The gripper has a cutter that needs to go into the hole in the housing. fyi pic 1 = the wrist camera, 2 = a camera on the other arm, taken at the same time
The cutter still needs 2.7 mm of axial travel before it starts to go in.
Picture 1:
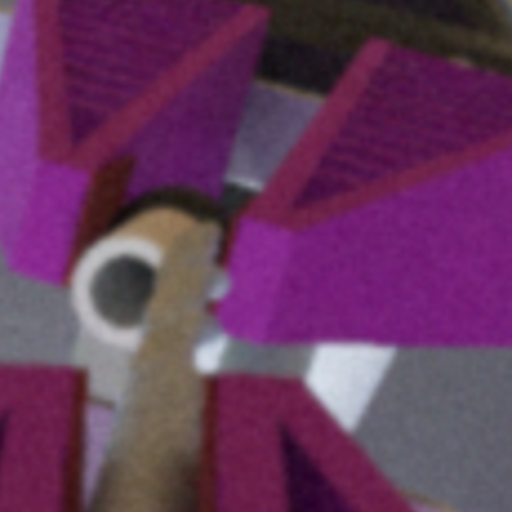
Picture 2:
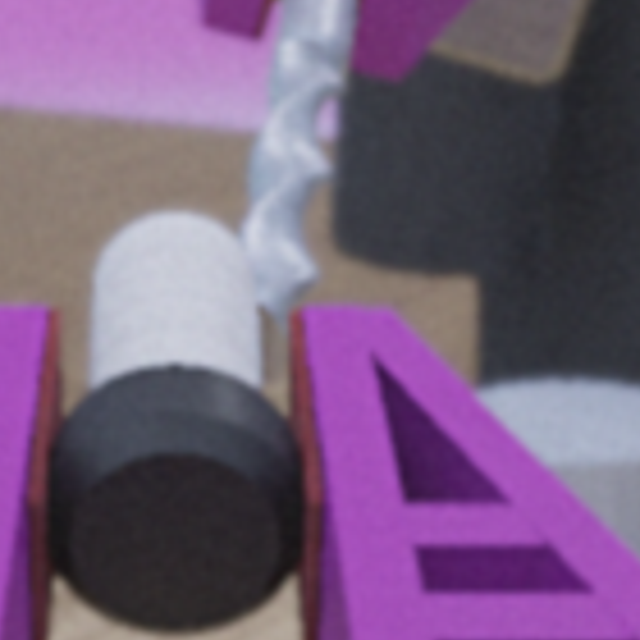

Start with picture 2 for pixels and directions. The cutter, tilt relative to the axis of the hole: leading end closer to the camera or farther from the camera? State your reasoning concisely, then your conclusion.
Leading end at (263,344)
30 mm back along its center line: (302,105)
If it were straight, that would be at (247,129)
The difference has a component of 23.4 px closer to the camera
At about 14.4 px/mm, that's 23.4 / 14.4 = 1.6 mm
Its rear end leans asin(1.6 / 30) = 3° that way, so its leading end points farther from the camera
Answer: farther
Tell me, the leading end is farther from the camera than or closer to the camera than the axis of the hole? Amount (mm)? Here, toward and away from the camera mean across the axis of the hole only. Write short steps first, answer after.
Leading end at (263,344), hole at (175,286)
Gap along the axis ≈ 2.7 mm
Pushed straight in, it lands at (265,368)
Its miss has a component of 84.6 px farther from the camera
Scale that way ≈ 17.37 px/mm
Offset = 84.6 / 17.37 = 4.9 mm
Answer: farther, 4.9 mm
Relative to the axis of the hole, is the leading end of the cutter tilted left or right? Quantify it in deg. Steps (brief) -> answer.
Leading end at (263,344)
30 mm back along its center line: (302,105)
If it were straight, that would be at (247,129)
The difference has a component of 56.1 px right
At about 15.52 px/mm, that's 56.1 / 15.52 = 3.6 mm
Its rear end leans asin(3.6 / 30) = 7° that way, so its leading end points left
Answer: left, 7°
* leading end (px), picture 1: (198,253)
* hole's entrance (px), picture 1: (126,292)
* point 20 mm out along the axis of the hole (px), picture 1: (71,338)
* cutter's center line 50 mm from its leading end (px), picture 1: (150,478)
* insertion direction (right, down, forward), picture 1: [0.18, -0.11, 0.98]
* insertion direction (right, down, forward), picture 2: [0.00, 0.41, -0.91]
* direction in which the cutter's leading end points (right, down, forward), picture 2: [-0.12, 0.46, -0.88]
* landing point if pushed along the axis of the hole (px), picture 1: (203,248)
